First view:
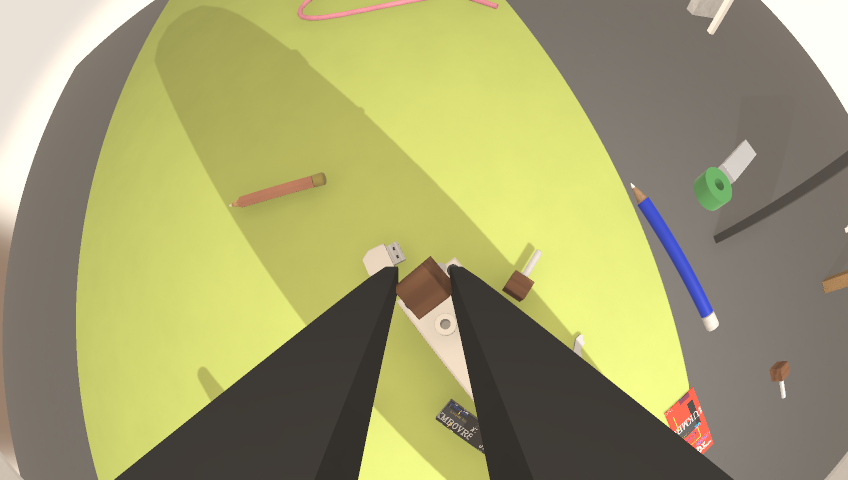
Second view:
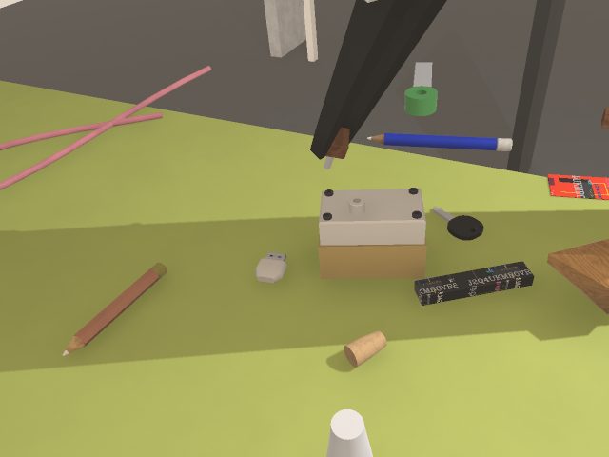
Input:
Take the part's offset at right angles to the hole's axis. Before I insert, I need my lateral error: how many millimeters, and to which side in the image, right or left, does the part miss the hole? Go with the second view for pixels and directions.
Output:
18.5 mm, left
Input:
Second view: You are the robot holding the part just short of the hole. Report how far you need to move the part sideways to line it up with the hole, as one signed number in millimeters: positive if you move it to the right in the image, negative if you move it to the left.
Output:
+18.5 mm
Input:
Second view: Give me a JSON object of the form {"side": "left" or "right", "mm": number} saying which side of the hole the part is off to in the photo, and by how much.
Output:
{"side": "left", "mm": 18.5}
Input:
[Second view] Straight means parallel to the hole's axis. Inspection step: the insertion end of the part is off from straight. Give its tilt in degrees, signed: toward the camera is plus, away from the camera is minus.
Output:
-26°
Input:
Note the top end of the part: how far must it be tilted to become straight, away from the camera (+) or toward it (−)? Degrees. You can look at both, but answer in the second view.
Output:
26°
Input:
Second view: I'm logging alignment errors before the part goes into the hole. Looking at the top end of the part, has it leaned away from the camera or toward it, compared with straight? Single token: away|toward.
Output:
toward
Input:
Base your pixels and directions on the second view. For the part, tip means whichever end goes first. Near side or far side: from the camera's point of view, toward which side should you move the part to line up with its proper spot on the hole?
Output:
Near side
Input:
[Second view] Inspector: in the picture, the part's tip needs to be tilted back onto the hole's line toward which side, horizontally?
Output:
Right
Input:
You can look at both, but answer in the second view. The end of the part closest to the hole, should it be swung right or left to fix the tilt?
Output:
It should be swung right.
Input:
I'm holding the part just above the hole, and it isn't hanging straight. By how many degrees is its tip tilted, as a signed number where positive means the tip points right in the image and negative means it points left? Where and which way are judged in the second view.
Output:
-14°
